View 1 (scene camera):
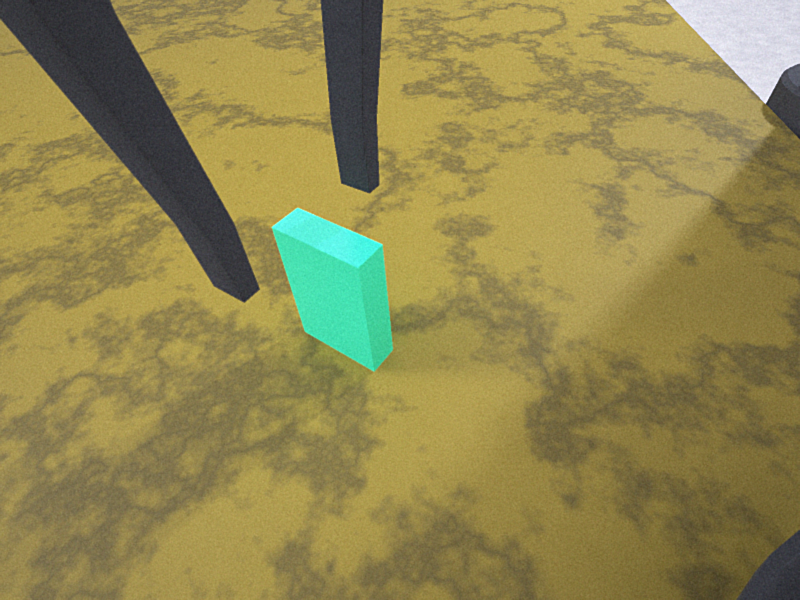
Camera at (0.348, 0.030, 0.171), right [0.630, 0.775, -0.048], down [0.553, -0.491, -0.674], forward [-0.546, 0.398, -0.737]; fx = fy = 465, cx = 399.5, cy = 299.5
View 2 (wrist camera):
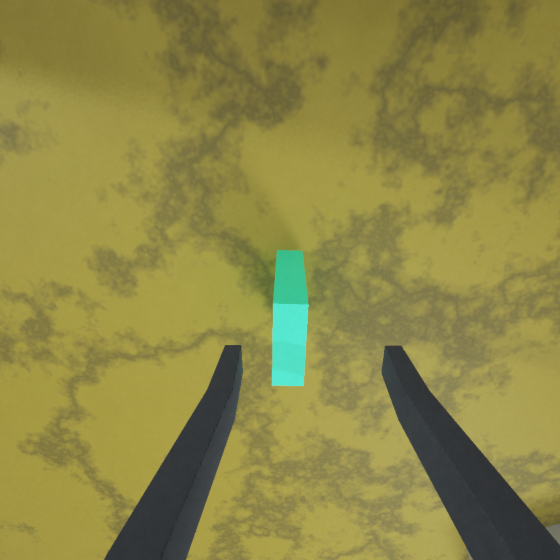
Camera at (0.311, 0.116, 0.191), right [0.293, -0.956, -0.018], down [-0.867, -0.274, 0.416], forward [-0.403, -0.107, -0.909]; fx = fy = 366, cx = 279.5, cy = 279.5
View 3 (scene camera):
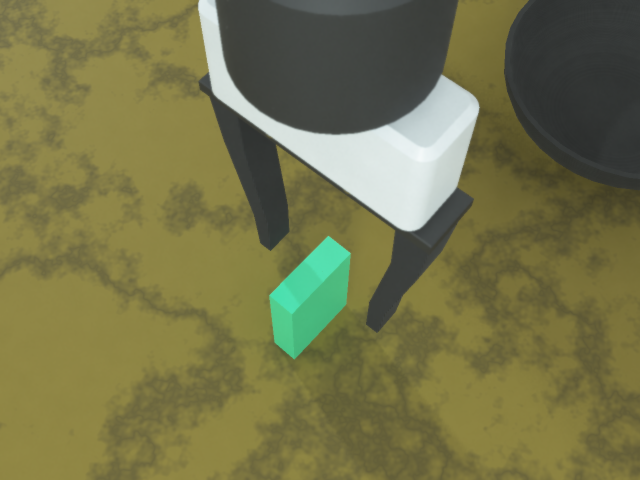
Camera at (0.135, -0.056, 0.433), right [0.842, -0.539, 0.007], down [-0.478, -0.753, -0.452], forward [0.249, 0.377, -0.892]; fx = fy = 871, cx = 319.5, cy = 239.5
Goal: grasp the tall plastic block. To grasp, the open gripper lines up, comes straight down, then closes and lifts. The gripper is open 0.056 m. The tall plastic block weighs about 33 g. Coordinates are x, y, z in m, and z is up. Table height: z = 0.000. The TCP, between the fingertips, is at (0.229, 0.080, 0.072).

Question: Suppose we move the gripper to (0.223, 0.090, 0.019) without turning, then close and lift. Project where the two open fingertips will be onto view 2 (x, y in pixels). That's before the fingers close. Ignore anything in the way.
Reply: (232, 301) and (337, 301)

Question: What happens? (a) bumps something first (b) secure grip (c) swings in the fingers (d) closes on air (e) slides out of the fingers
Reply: b
